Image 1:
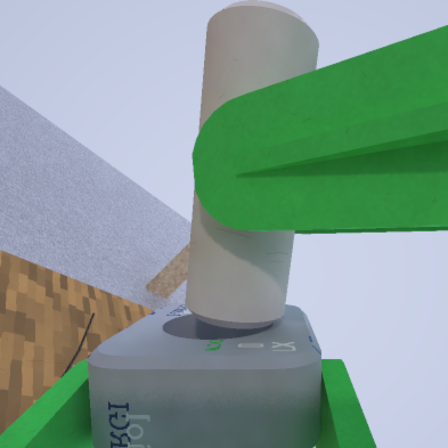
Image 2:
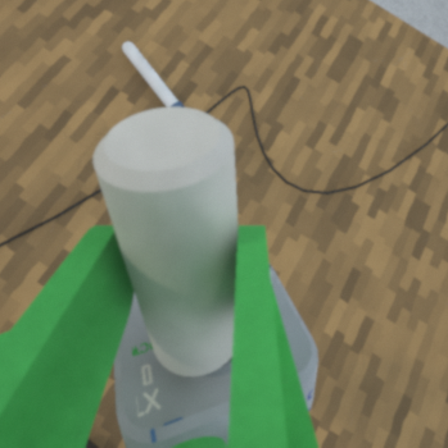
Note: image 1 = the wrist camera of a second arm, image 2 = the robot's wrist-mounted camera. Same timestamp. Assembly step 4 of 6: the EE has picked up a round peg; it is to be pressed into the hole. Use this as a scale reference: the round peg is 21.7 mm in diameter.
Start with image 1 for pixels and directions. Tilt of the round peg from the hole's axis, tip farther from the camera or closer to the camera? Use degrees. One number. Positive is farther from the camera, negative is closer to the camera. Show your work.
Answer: If it were straight, the round peg would be seen about 77° from end-on
It's seen about 73° from end-on
Its back end leans 77 - 73 = 4° closer to the camera, so its tip points farther from the camera
=> 4

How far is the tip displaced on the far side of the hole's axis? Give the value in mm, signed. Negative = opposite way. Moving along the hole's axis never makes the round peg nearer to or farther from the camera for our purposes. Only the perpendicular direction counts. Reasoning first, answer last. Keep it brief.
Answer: Image 1: tip at (234, 315), hole at (219, 323)
Image 2: tip at (198, 331), hole at (206, 321)
Let g be the gap along the axis, d the offset away from image 1's camera, and s the offset to the right in image 1
s ≈ 3.5 mm
In image 1 it looks 1.6 mm out along the axis: 0.97 g + 0.25 d - 0.01 s = 1.6
In image 2 it looks -2.3 mm across the axis (right is positive): 0.95 d + 0.32 s = -2.3
Solving: g = 2.6 mm, d = -3.6 mm
=> -3.6

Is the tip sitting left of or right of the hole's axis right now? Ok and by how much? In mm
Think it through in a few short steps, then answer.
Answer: Tip at (234, 315), hole at (219, 323)
Gap along the axis ≈ 2.6 mm
Pushed straight in, it lands at (235, 326)
Its miss has a component of 15.6 px right
Scale that way ≈ 4.44 px/mm
Offset = 15.6 / 4.44 = 3.5 mm
=> 3.5 mm right
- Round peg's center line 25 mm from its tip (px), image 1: (246, 200)
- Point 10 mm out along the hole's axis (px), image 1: (218, 280)
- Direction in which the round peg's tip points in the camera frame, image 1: [-0.12, 0.98, 0.16]
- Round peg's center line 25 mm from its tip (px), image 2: (186, 267)
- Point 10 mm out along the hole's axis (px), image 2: (204, 294)
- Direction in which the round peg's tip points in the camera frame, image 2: [0.02, 0.82, 0.57]
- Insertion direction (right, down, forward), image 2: [0.01, 0.89, 0.45]
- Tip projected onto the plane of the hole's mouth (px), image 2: (199, 338)
